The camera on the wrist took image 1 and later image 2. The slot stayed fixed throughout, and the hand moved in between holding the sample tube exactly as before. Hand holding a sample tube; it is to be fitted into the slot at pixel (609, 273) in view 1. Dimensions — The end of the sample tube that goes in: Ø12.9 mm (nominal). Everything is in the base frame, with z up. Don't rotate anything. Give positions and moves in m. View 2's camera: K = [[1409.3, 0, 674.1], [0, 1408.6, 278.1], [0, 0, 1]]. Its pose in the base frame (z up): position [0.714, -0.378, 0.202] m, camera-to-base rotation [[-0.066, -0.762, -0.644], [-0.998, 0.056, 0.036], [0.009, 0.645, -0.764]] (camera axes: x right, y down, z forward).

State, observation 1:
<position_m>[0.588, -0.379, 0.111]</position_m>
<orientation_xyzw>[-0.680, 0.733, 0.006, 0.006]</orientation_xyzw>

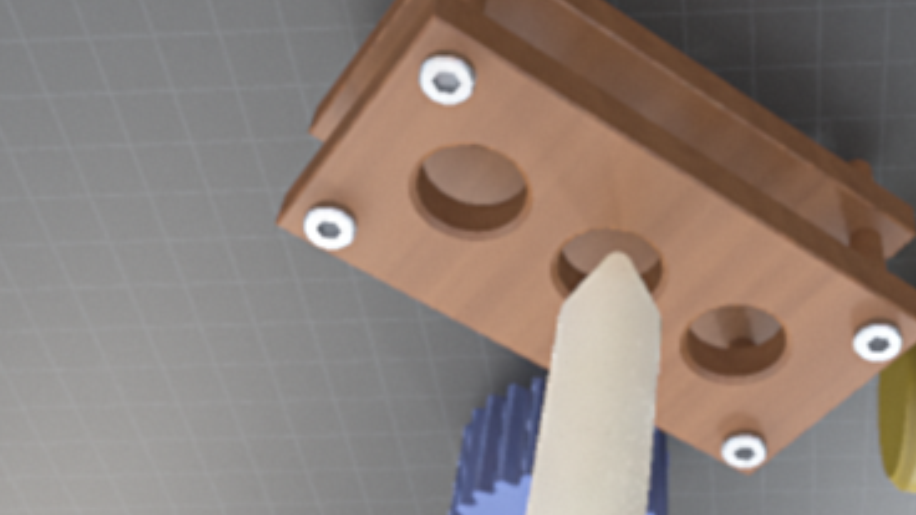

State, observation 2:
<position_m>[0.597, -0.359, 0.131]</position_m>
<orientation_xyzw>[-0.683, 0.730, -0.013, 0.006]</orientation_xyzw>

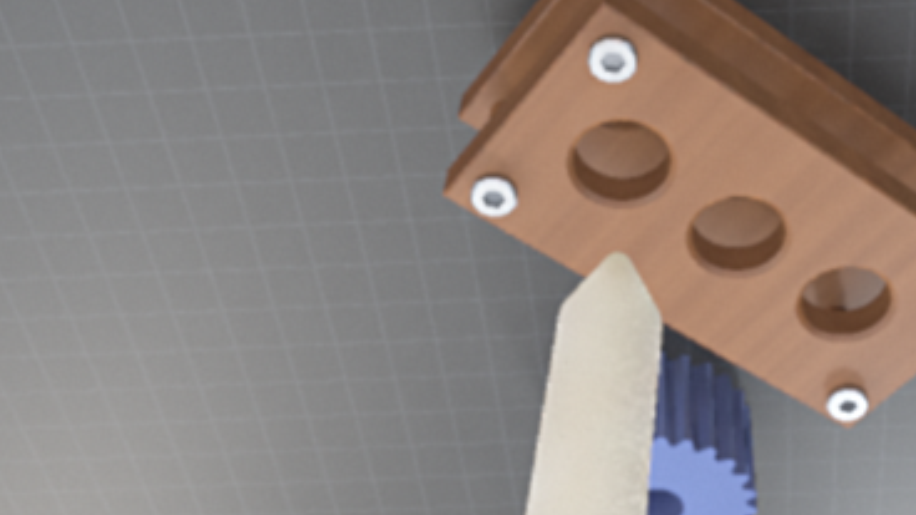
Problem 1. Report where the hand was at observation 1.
[0.588, -0.379, 0.111]
